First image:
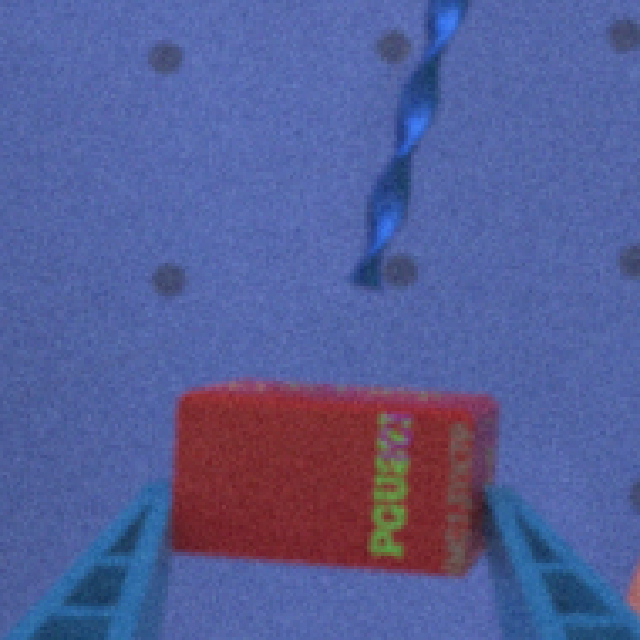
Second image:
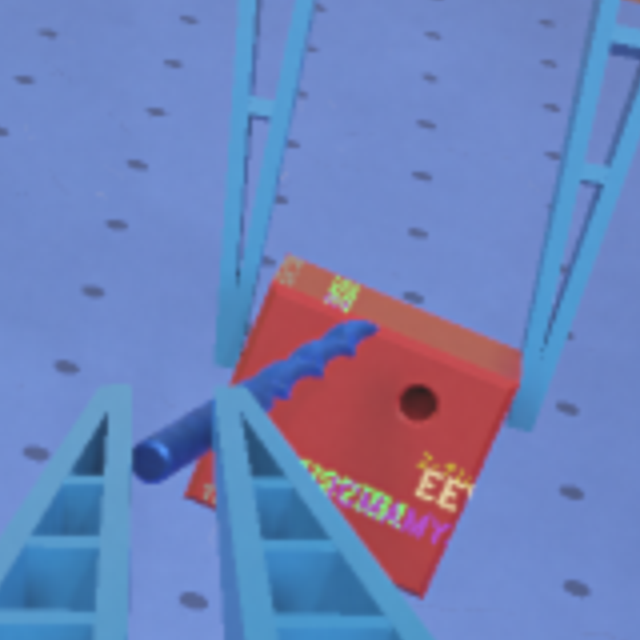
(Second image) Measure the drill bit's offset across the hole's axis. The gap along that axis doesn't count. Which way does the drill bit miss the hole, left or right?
left
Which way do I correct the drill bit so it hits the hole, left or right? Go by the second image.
right
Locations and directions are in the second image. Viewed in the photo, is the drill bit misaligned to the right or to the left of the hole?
Left
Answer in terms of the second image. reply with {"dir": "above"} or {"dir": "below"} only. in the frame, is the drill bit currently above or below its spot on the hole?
{"dir": "above"}
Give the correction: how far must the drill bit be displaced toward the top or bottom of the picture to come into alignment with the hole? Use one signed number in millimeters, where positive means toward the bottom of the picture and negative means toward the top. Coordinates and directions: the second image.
+10.5 mm
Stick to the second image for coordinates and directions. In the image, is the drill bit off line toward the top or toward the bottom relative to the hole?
Toward the top
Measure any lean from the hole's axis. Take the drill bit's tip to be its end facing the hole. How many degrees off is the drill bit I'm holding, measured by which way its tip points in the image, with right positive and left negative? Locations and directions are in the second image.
14°
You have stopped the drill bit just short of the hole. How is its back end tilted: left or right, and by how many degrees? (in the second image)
Left, 14°
